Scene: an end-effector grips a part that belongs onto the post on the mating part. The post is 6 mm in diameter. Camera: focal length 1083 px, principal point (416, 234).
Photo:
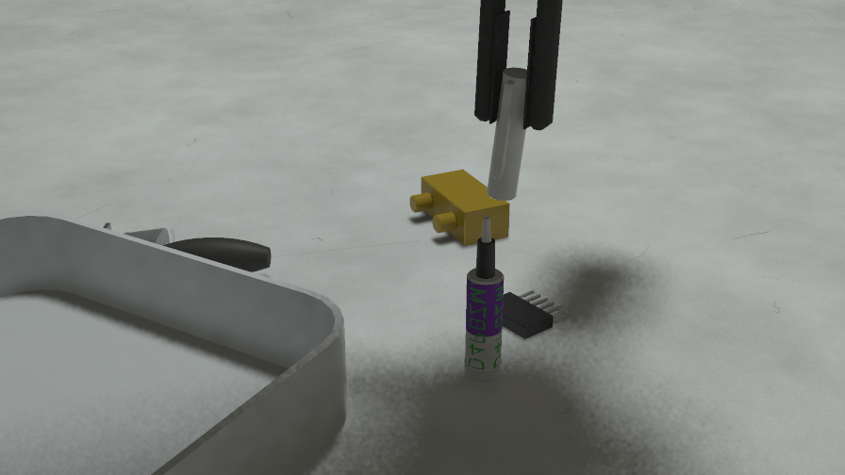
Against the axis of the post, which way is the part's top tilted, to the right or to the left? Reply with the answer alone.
Right
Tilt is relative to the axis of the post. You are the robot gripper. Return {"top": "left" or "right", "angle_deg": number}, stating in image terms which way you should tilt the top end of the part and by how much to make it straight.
{"top": "left", "angle_deg": 6}
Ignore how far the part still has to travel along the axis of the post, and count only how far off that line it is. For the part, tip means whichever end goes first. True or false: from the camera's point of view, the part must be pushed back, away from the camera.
False
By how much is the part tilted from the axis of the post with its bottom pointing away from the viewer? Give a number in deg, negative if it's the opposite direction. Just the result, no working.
+3
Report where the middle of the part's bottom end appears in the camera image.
(501, 194)
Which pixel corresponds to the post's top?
(486, 217)
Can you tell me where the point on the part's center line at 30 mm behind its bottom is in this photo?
(514, 104)
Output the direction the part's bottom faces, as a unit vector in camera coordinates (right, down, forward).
[-0.09, 0.87, 0.48]
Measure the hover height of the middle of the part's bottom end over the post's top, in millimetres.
1.9 mm
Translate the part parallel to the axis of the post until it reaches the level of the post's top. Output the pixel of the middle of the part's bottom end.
(501, 200)
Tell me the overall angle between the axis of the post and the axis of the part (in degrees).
6°
